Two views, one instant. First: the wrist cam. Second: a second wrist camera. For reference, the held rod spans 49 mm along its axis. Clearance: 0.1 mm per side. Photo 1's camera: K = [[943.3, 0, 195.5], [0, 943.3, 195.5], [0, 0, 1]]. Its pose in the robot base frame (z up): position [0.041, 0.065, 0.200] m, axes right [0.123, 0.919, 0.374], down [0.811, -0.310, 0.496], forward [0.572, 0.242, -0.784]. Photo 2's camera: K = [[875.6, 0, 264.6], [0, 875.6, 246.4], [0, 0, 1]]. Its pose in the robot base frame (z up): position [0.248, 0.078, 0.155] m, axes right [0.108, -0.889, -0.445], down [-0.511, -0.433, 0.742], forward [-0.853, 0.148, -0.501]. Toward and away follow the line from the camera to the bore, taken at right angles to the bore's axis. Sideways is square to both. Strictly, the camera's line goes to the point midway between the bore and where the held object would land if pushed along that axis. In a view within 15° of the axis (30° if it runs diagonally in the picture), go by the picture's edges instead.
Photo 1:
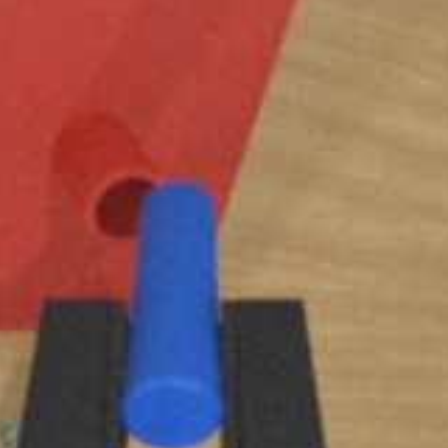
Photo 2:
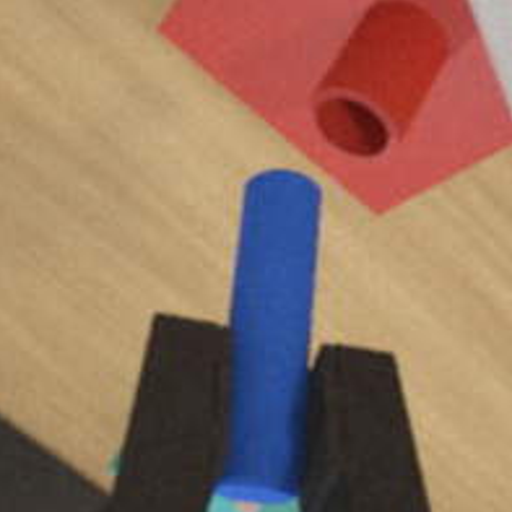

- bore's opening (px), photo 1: (128, 208)
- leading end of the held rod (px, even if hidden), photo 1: (177, 210)
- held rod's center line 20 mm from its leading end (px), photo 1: (175, 280)
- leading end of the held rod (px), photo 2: (283, 186)
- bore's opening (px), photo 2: (351, 128)
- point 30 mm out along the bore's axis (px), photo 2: (269, 268)
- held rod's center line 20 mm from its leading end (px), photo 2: (272, 300)
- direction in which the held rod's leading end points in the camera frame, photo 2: [0.09, -0.88, 0.46]
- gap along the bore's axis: 12.5 mm
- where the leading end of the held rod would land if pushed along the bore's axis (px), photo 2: (315, 134)
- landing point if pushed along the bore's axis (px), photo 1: (152, 174)
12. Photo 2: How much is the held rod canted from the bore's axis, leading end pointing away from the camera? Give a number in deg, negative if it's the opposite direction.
-0.5
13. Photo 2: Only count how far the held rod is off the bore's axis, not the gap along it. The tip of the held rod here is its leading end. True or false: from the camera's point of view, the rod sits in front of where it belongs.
False
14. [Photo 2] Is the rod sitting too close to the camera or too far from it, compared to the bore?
Too far
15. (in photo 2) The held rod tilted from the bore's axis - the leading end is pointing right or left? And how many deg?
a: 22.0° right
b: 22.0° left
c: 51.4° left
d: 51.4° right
b
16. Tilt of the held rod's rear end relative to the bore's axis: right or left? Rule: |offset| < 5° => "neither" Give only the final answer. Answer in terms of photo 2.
right
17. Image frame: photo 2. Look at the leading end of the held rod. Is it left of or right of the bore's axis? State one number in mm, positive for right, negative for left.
-4.5
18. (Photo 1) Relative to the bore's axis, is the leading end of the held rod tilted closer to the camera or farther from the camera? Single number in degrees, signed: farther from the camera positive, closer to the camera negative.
11.4
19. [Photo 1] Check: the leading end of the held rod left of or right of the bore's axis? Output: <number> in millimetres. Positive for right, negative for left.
6.9
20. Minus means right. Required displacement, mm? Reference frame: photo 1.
6.9 mm
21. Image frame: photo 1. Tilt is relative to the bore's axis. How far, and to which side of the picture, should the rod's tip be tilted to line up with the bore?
19.0° to the left
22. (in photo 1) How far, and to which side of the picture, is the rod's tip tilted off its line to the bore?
19.0° to the right
